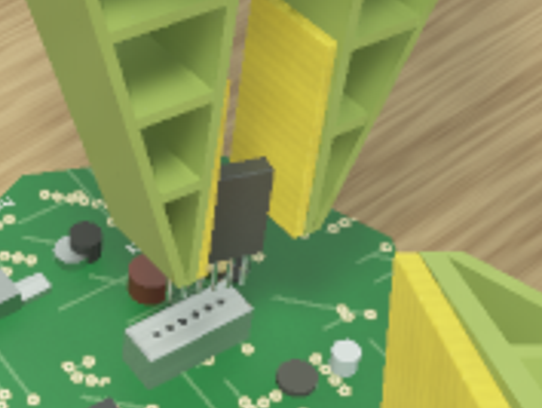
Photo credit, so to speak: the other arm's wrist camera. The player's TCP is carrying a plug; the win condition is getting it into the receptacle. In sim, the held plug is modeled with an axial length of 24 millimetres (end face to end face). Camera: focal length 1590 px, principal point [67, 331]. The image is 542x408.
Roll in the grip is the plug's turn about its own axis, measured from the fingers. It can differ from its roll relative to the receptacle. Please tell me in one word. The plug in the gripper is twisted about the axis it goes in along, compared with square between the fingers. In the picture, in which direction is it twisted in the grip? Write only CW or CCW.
CW
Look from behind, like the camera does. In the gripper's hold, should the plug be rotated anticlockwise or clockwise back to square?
It should be rotated anticlockwise by 13 degrees.
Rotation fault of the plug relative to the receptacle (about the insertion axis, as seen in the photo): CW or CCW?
CW
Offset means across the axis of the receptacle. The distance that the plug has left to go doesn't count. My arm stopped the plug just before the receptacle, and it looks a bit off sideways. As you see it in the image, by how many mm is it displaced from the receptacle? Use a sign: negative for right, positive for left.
-2 mm
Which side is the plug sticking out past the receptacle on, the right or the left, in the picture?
right
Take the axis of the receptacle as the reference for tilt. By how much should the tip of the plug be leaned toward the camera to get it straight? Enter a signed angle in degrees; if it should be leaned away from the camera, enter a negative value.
-8°
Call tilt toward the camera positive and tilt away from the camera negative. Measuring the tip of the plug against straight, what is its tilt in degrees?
+8°
